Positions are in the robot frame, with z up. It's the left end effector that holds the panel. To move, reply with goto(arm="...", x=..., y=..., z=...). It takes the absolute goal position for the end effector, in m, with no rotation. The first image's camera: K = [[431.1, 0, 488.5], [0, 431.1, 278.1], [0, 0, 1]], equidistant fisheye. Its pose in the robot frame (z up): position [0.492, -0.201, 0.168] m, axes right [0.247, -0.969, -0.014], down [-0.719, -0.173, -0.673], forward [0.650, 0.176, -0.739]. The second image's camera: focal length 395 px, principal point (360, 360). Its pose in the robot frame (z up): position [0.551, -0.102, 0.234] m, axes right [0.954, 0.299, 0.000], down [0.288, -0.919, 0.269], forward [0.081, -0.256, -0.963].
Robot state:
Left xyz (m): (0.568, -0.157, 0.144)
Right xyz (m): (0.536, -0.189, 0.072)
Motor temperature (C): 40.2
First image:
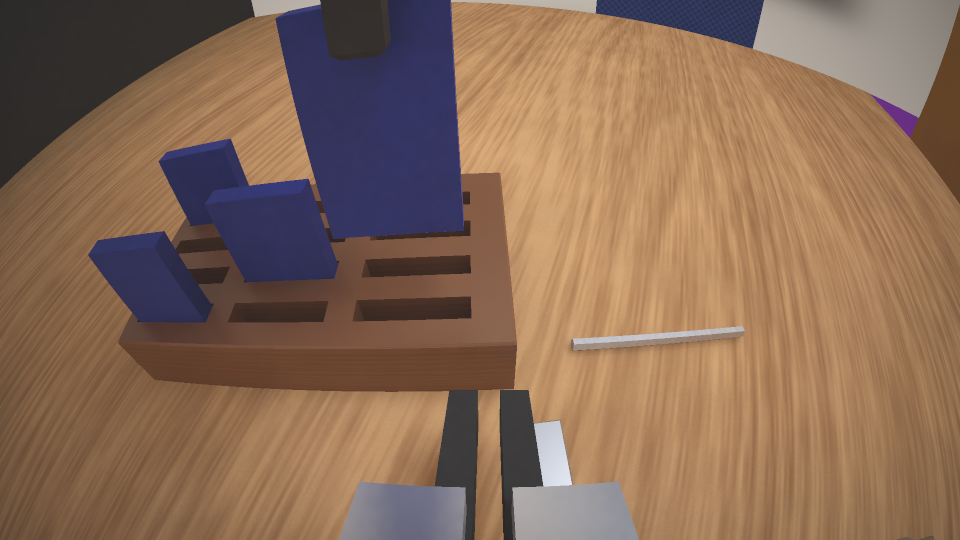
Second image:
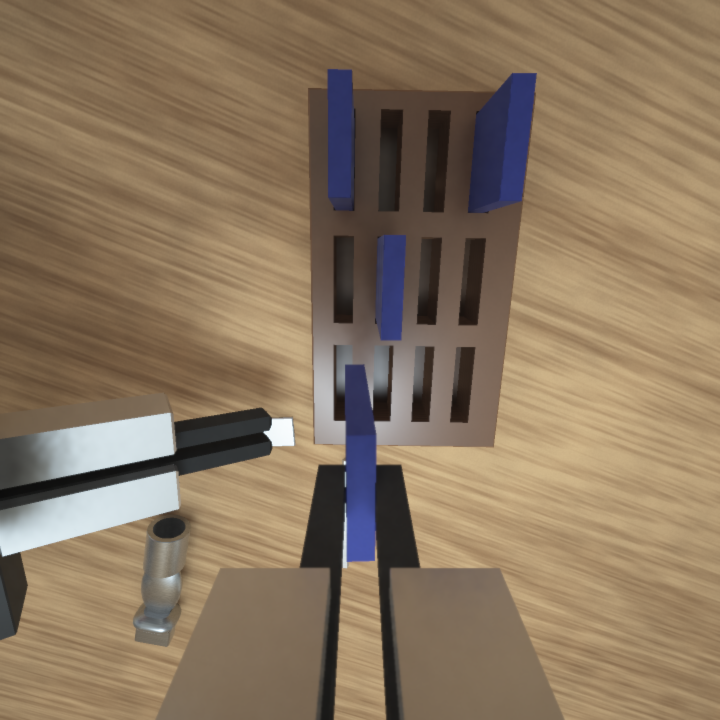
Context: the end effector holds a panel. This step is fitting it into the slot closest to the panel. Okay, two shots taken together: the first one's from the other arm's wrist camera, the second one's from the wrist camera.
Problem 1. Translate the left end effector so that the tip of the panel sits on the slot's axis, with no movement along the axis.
goto(arm="left", x=0.563, y=-0.159, z=0.144)
